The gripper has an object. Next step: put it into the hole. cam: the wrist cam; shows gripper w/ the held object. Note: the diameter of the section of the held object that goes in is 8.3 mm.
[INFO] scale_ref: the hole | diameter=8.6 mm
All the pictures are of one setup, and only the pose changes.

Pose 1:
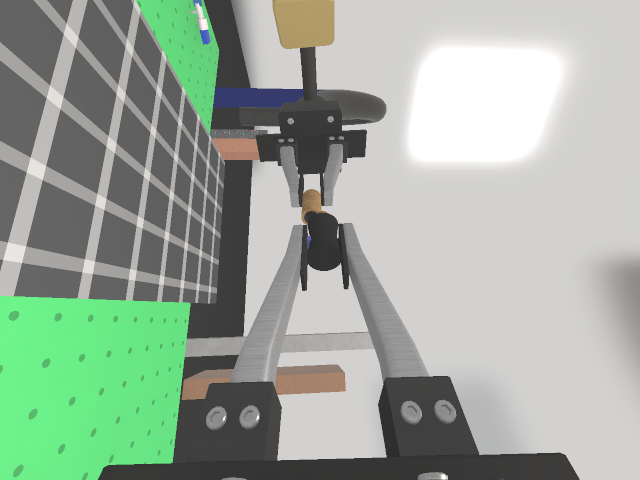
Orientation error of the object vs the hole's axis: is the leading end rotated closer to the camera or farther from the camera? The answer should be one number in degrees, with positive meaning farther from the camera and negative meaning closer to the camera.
-1
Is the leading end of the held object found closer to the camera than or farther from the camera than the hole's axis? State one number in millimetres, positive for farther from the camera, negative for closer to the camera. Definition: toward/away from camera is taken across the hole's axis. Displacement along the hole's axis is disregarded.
-2.0
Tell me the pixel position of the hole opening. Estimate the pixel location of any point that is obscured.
(311, 217)

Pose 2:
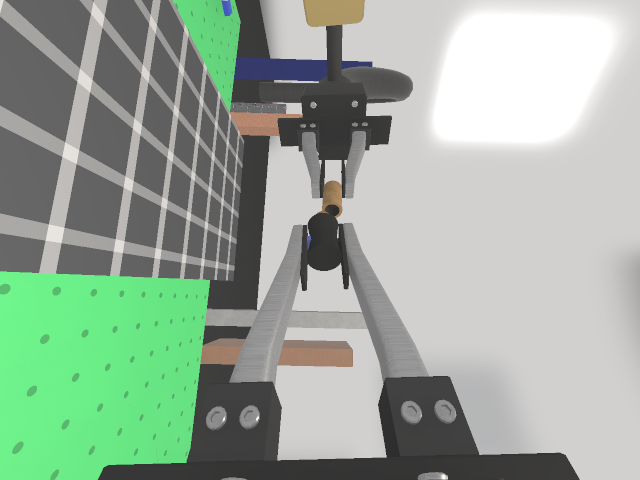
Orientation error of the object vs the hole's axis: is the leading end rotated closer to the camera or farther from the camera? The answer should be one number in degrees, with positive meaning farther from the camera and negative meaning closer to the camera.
+4
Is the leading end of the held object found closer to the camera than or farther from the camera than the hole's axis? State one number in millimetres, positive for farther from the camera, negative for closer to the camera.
+0.3
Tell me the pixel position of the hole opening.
(332, 210)

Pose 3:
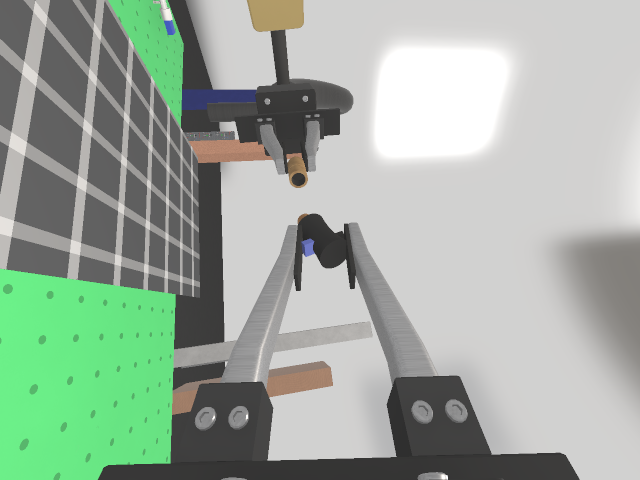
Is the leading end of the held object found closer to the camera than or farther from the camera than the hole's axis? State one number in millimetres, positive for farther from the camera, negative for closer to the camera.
+9.8
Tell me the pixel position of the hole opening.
(298, 179)

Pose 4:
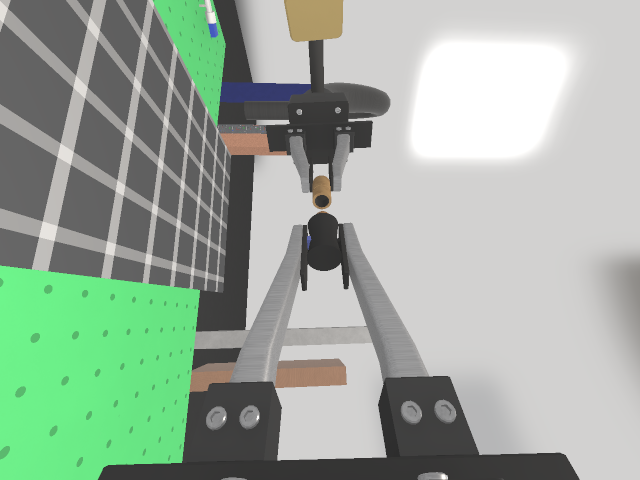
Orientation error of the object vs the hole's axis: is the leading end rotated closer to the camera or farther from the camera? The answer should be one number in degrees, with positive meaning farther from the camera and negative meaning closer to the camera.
0
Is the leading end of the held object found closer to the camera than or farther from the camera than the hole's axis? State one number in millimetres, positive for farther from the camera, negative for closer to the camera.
0.0
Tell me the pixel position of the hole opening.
(322, 201)

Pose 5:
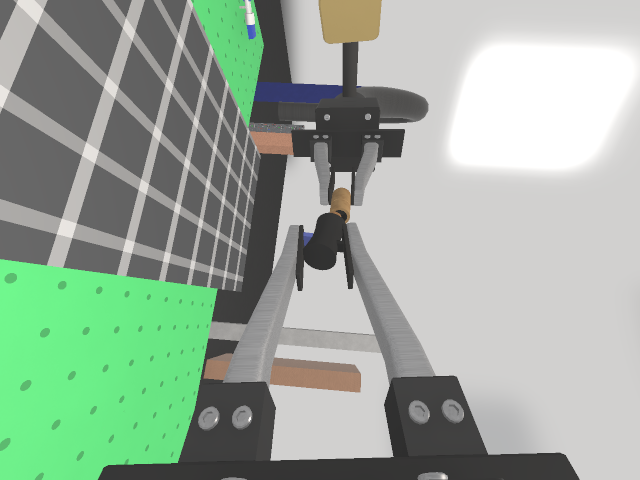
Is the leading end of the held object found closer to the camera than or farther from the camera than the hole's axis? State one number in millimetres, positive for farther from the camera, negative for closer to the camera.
0.0
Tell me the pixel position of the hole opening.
(339, 216)
